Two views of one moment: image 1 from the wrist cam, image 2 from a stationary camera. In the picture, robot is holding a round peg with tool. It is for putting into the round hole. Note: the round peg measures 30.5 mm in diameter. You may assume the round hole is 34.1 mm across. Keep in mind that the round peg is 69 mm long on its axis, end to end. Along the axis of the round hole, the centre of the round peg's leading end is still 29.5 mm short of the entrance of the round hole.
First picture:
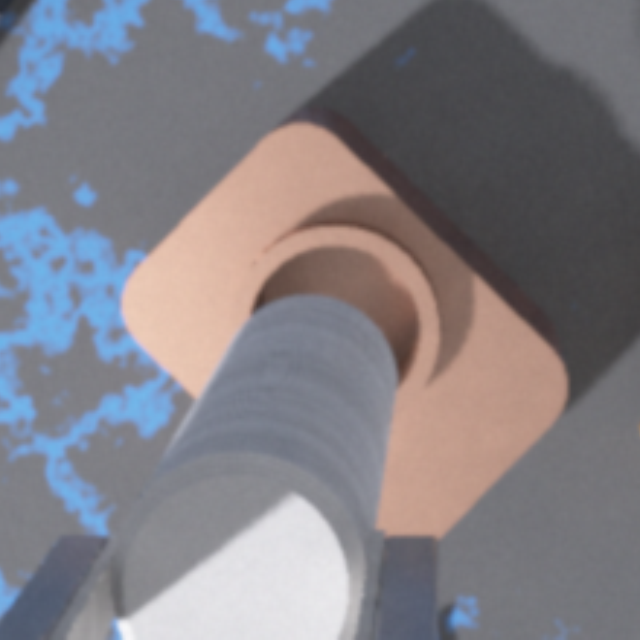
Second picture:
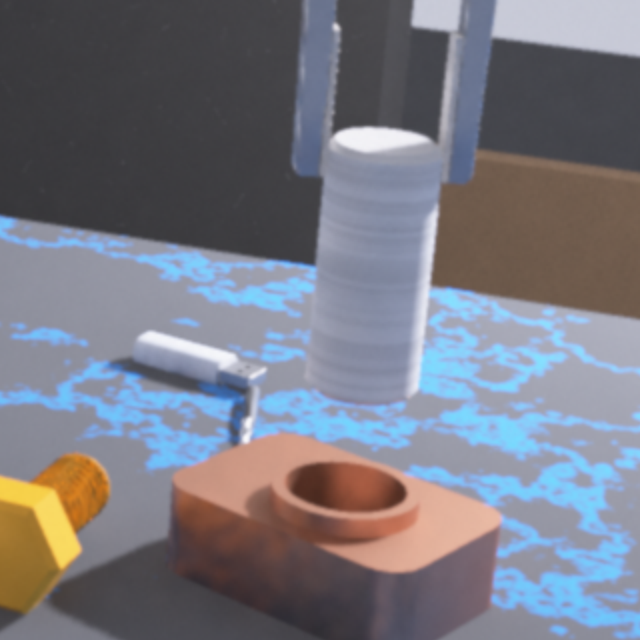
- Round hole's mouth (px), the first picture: [334, 331]
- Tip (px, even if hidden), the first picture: [310, 379]
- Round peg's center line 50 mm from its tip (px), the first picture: [262, 512]
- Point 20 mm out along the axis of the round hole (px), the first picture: [322, 366]
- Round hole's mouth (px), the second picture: [345, 486]
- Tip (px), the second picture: [360, 388]
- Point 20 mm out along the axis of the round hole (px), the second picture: [352, 419]
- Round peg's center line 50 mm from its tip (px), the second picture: [378, 211]
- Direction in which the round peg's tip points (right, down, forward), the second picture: [-0.08, 0.96, 0.28]
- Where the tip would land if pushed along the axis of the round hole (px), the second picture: [350, 488]
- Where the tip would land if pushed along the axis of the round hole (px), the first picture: [329, 325]

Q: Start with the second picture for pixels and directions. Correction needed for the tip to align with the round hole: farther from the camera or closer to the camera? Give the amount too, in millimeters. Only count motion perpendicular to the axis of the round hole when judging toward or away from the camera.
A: Farther, 0.9 mm
